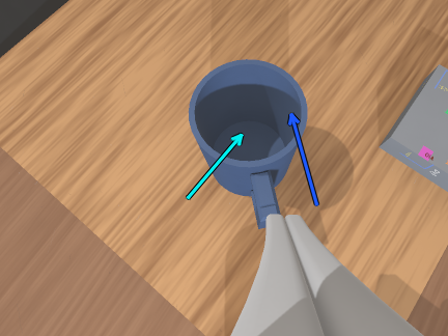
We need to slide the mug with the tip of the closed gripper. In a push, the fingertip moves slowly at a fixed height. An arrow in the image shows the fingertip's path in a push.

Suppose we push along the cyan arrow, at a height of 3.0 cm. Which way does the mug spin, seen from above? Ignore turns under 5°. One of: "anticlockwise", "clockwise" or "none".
clockwise
